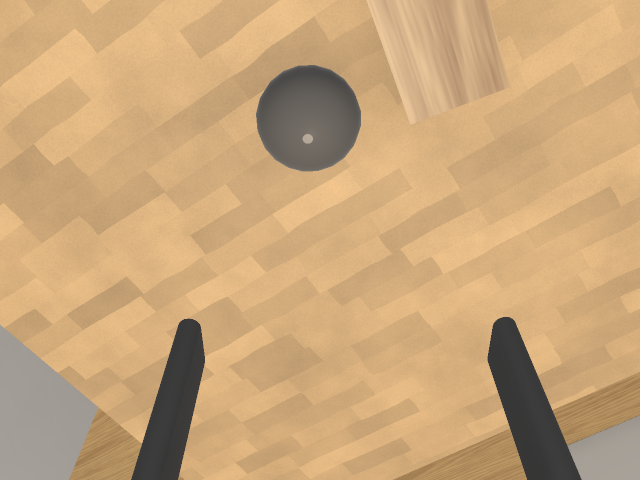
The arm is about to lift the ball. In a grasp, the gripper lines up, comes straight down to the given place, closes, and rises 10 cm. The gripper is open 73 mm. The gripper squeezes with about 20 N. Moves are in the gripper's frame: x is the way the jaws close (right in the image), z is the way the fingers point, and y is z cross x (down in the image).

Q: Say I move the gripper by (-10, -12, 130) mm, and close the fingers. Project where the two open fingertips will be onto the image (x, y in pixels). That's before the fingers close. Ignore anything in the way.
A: (225, 118) and (398, 117)

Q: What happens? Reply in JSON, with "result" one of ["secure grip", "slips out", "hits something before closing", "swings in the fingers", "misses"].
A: {"result": "secure grip"}
